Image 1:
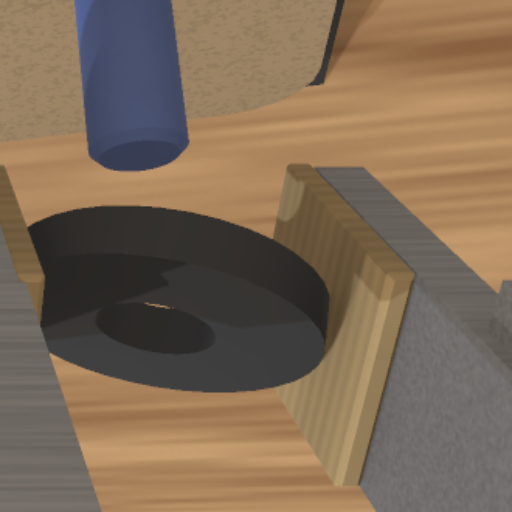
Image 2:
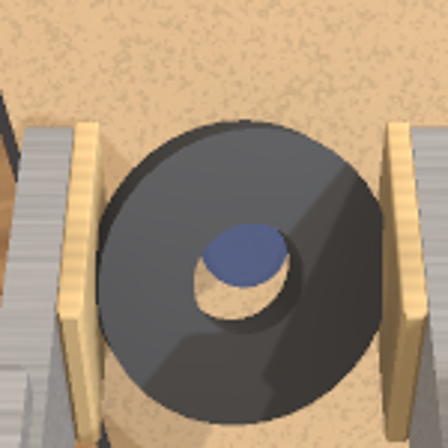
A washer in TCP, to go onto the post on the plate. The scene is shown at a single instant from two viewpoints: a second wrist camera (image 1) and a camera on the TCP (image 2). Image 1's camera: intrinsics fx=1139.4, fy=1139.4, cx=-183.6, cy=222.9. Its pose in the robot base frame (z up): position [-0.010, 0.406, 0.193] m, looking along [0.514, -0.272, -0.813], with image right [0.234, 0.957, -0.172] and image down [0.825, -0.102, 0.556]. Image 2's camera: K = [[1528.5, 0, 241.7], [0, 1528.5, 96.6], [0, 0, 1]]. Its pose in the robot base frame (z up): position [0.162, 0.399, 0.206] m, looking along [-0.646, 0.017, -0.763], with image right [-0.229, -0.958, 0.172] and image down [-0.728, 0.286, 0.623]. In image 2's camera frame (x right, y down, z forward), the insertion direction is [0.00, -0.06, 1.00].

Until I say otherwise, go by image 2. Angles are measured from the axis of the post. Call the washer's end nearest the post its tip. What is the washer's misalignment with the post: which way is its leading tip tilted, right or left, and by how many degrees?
Left, 16.2 degrees
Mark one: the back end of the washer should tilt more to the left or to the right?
left
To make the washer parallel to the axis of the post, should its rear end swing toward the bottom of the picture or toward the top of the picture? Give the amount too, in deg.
up, 5.8°
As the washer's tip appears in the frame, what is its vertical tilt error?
Tip tilted up
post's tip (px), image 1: (139, 156)
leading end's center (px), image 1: (161, 282)
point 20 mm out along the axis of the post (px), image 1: (161, 360)
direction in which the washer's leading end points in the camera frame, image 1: [0.28, -0.86, 0.42]
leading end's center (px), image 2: (235, 265)
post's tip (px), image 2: (243, 244)
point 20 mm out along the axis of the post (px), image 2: (244, 279)
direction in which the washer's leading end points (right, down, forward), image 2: [-0.28, -0.16, 0.95]
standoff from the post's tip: 12.7 mm
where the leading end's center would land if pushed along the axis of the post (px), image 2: (235, 244)
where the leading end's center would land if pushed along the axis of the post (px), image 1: (147, 156)
